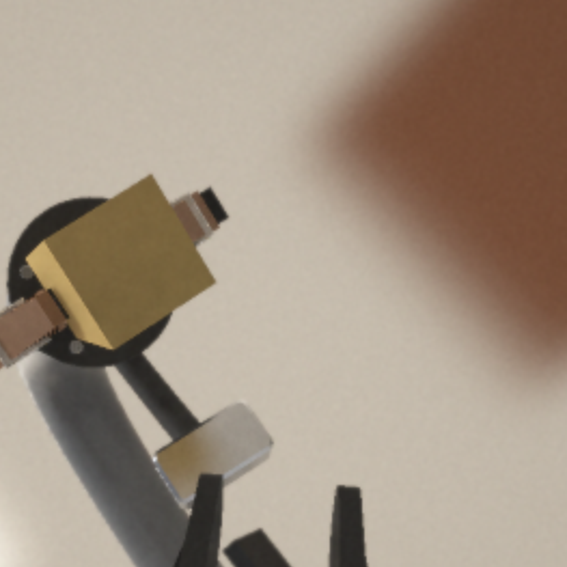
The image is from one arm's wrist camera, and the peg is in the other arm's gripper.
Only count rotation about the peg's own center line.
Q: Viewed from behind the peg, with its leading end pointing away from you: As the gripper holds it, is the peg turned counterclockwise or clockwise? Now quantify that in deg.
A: 0°
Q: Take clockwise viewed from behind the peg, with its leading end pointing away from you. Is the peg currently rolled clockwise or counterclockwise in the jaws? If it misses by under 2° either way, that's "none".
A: none
